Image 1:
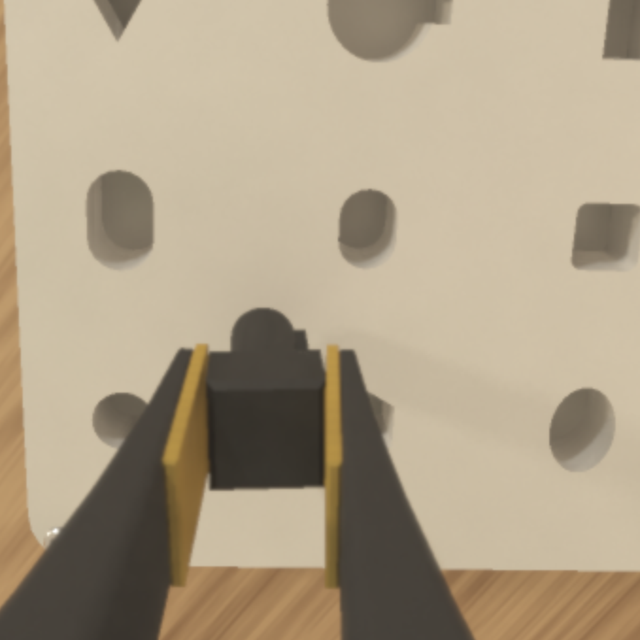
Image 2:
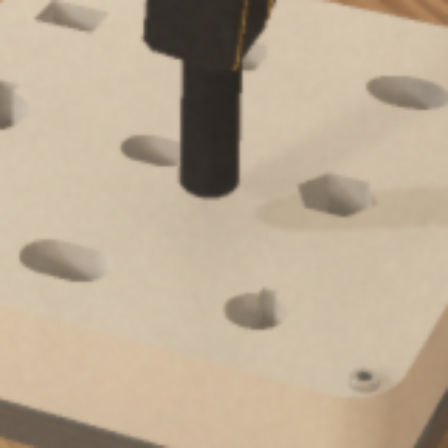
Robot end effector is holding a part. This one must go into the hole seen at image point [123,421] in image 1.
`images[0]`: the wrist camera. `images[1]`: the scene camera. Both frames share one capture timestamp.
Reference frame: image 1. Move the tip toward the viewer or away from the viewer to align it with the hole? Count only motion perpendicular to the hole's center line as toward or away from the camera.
away
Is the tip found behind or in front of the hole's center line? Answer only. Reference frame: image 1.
in front
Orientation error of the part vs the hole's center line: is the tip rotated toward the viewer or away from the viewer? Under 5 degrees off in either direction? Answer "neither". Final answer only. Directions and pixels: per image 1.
neither
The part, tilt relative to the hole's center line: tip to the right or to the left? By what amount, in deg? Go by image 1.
left, 1 degree
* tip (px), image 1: (262,337)
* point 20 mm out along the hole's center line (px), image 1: (106,469)
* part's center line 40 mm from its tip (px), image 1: (266,427)
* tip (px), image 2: (209,185)
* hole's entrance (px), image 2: (255,311)
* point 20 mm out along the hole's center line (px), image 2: (259,214)
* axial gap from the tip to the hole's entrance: 0.68 cm
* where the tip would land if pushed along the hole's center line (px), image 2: (208,216)
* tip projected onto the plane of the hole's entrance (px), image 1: (263,325)
